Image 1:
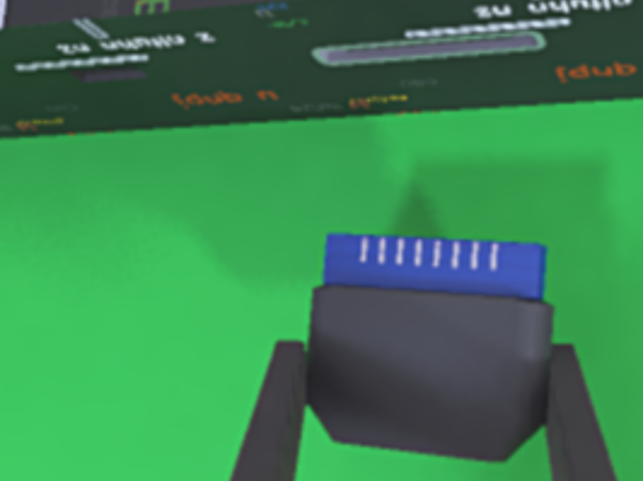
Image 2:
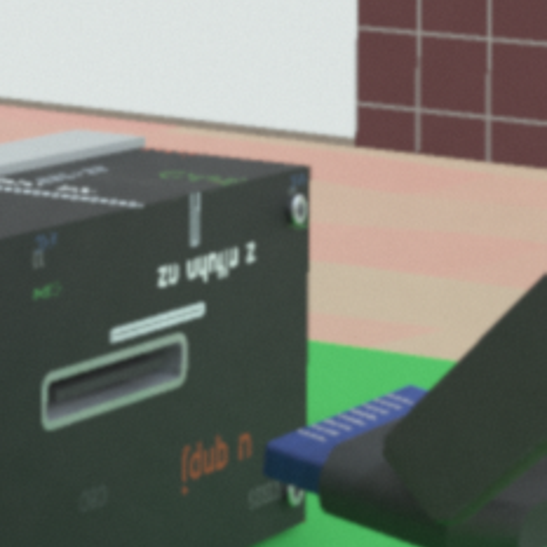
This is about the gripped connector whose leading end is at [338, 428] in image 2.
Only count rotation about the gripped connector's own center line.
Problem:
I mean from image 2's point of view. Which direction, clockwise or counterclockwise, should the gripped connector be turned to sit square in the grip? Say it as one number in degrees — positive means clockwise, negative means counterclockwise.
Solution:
+20.3

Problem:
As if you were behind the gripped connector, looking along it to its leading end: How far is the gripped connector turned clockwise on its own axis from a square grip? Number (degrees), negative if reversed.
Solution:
-20.3
